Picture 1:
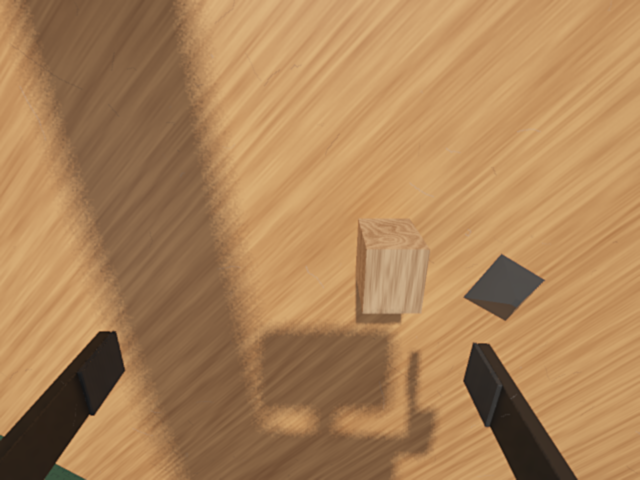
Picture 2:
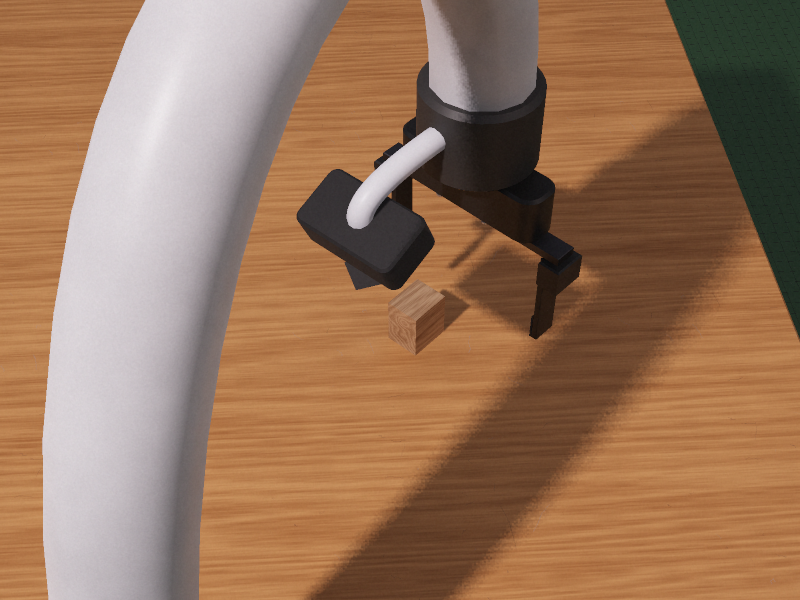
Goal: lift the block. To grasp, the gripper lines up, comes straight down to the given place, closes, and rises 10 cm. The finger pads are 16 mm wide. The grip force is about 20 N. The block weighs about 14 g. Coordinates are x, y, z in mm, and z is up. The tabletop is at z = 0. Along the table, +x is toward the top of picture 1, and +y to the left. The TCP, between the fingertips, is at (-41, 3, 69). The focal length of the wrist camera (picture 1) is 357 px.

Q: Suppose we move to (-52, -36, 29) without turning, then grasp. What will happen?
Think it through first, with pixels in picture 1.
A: Open fingertips: (267, 306) and (518, 314)
Their height above the table: 29 mm
Way in: clear.
The fingers overlap it by 5 mm from their tips.
Width at the pads: 23 mm
Once gripped, the pads press on it head-on.
Weight: about 14 g
Center of mass: (387, 262), 13 mm horizontally from the middle of where it's gripped
The pads can hold that.
Answer: It's held firmly, and lifts cleanly.
